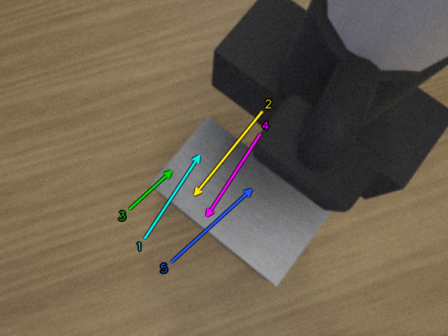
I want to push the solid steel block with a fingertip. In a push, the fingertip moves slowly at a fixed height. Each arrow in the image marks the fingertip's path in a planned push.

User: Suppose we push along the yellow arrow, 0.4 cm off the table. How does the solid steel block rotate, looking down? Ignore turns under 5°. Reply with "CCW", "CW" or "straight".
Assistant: CCW
